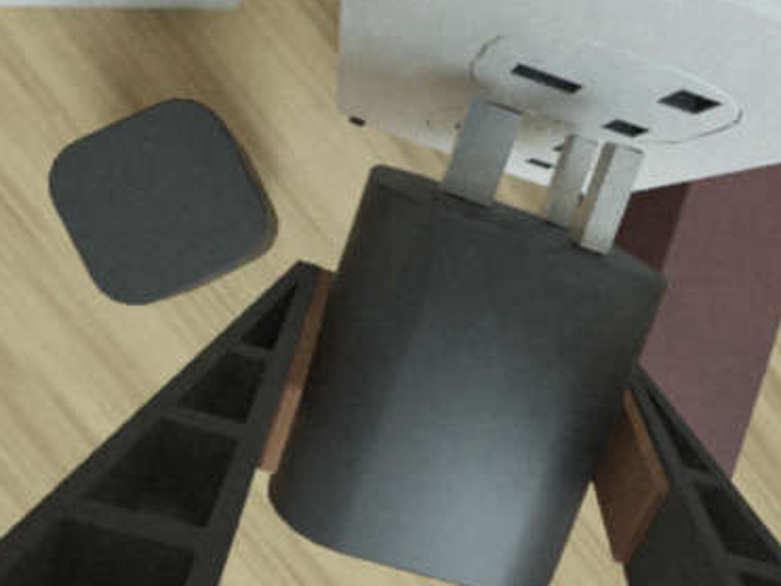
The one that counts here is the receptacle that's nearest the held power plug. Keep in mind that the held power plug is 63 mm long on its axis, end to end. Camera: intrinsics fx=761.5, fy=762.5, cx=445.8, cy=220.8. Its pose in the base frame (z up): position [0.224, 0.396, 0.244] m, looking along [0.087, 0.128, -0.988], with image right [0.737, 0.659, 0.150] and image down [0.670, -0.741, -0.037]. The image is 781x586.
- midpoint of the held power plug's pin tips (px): (544, 120)
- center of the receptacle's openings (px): (594, 96)
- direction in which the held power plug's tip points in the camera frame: [0.33, -0.94, -0.12]
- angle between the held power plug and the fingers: 76 degrees
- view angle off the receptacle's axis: 73 degrees
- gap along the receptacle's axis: 4.5 mm
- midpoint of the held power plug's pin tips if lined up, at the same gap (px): (585, 125)
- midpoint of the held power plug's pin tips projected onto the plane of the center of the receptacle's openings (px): (552, 91)
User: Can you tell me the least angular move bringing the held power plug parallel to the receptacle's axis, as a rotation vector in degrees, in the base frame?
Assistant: [-11, -5, 1]
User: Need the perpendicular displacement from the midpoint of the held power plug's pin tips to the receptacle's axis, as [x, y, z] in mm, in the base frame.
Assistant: [4.5, 2.1, 4.8]
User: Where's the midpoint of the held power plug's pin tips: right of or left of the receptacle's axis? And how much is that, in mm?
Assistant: left, 6.0 mm
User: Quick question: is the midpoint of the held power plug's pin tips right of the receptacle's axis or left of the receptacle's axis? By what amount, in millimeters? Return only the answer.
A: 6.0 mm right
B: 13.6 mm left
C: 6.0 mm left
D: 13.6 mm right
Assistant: C
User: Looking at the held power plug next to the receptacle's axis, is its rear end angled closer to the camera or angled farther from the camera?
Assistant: farther
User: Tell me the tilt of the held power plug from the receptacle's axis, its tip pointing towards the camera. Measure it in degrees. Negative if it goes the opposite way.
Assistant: 11
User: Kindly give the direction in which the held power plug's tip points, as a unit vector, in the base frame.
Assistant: [-0.40, 0.90, 0.20]
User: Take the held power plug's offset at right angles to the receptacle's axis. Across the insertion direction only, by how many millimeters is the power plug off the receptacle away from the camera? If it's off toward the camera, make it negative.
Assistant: +3.5 mm
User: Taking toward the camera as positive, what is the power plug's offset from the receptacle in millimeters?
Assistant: -3.5 mm
